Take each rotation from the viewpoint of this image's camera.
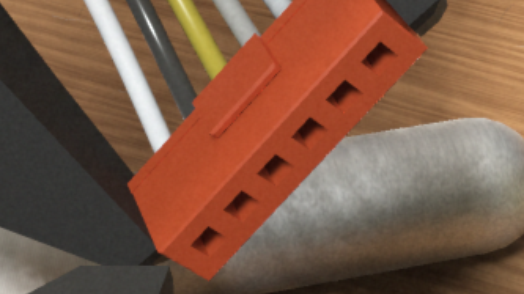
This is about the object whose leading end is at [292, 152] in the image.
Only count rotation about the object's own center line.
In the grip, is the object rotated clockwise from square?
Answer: No
